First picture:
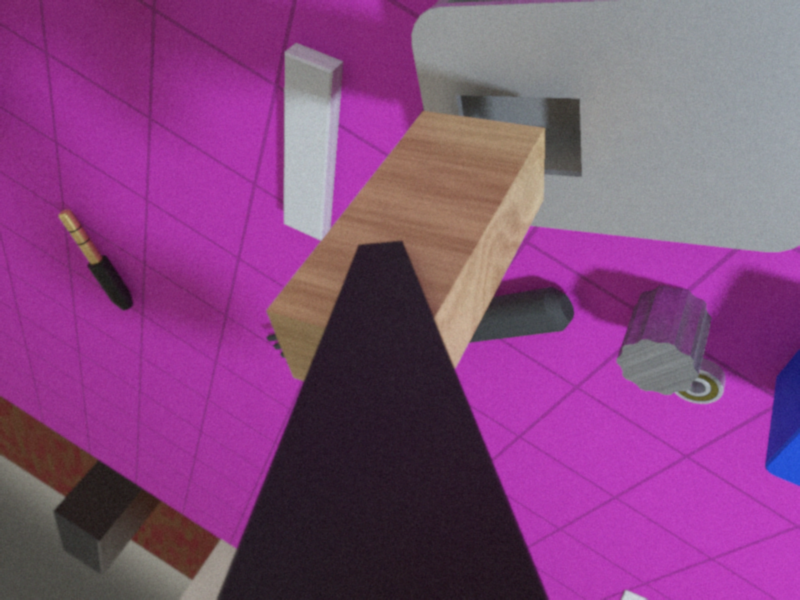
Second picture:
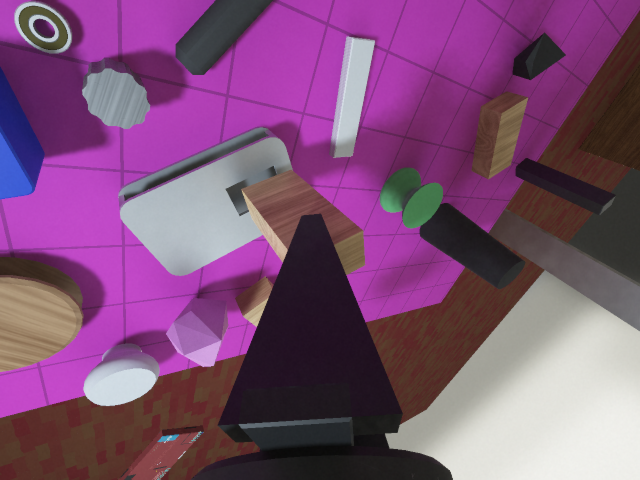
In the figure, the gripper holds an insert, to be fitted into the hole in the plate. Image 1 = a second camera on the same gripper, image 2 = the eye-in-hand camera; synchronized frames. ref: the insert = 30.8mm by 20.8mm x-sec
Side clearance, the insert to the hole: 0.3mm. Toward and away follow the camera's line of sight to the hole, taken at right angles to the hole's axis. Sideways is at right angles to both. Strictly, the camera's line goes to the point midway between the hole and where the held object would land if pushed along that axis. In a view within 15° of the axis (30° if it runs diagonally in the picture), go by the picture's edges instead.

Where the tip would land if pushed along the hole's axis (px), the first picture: (497, 135)
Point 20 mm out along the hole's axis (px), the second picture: (269, 208)
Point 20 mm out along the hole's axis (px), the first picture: (491, 179)
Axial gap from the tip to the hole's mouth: 9.8 mm
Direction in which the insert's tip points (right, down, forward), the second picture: [-0.49, -0.52, 0.70]
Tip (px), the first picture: (483, 155)
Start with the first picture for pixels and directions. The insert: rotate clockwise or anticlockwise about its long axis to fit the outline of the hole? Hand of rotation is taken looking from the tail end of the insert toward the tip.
Anticlockwise
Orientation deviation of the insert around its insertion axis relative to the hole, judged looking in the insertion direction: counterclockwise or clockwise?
clockwise
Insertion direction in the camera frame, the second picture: [-0.49, -0.57, 0.66]
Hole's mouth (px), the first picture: (519, 136)
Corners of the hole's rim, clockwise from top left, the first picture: (456, 95), (579, 98), (582, 177), (467, 168)
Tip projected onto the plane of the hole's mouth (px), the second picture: (265, 187)
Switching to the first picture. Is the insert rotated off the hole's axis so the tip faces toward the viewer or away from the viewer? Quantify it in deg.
Toward, 3°
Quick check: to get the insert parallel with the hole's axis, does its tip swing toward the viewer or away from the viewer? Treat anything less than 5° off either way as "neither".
neither
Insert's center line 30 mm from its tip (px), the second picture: (293, 218)
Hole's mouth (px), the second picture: (256, 191)
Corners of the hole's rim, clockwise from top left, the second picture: (225, 188), (274, 165), (284, 193), (239, 216)
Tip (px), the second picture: (271, 194)
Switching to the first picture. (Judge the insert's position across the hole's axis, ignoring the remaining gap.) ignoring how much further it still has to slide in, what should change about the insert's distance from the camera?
make it closer
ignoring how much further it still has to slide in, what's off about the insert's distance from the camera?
it's too far
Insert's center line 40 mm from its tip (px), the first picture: (415, 261)
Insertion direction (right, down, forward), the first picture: [0.43, -0.65, 0.62]
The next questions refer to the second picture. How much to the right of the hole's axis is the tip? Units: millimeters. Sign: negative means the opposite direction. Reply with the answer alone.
+5.7
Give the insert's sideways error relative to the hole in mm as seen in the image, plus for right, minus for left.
+5.7 mm
